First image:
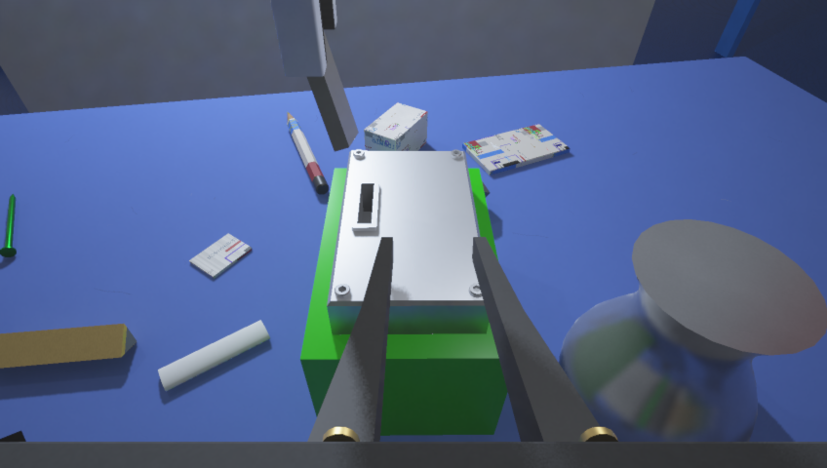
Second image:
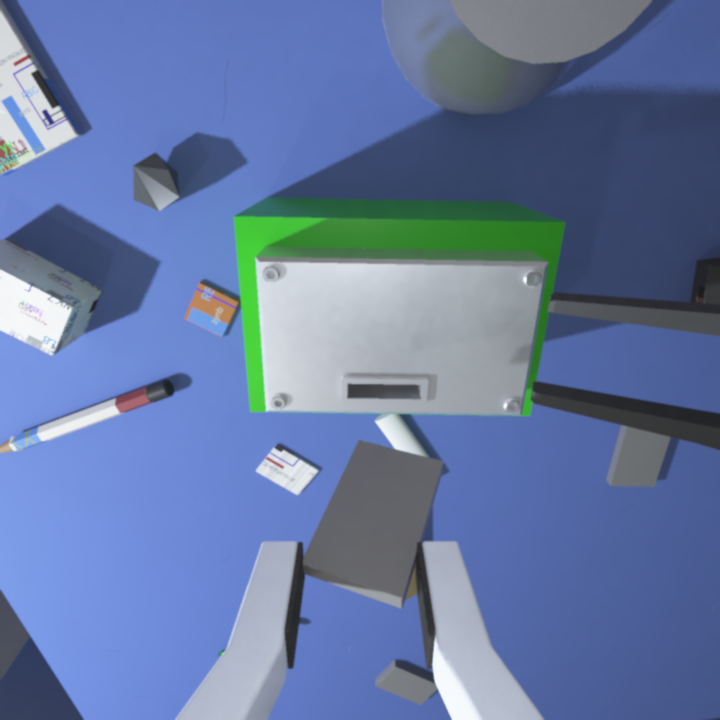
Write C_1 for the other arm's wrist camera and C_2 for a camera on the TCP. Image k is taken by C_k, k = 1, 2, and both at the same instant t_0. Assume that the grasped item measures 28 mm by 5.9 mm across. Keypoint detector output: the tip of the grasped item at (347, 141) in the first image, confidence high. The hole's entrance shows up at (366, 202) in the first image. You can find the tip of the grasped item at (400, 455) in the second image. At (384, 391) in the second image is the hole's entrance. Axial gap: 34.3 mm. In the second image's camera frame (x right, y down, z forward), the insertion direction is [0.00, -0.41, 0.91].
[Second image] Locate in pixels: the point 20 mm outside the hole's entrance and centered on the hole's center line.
(387, 418)
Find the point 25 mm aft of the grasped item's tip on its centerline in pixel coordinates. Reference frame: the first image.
(324, 78)
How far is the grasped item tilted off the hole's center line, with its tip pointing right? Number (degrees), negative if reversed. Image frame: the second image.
22.4
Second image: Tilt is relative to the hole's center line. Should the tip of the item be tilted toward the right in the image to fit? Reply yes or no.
no
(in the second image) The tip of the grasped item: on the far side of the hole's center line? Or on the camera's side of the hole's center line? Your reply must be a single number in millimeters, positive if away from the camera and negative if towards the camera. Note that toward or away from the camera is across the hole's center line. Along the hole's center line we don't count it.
5.7
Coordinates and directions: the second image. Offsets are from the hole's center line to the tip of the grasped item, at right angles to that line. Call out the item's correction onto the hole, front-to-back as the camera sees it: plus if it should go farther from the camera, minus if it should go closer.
-5.7 mm
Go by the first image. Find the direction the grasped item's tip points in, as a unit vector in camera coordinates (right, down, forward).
[0.29, 0.88, 0.37]
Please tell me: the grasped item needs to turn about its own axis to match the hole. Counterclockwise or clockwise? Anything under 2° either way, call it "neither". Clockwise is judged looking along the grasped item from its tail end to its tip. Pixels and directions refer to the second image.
neither
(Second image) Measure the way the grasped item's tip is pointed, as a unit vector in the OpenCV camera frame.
[0.35, -0.62, 0.70]
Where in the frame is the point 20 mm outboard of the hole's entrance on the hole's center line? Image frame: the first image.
(363, 166)
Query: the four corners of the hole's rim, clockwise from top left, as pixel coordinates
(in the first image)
(361, 183), (374, 183), (371, 223), (356, 223)
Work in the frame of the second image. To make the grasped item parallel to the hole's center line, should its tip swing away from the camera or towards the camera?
Away
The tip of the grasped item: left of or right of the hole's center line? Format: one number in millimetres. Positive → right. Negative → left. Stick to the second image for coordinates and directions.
2.9
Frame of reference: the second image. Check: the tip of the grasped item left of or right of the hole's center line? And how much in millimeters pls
Right, 2.9 mm
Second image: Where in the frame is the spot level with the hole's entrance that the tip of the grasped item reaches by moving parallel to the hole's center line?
(393, 403)
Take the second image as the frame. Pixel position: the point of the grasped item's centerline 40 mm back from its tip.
(356, 570)
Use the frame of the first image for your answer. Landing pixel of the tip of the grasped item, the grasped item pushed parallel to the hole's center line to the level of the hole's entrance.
(353, 207)
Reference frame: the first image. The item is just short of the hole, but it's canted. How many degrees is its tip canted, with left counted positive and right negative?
-14.6°
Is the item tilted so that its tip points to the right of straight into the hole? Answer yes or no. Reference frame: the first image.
yes
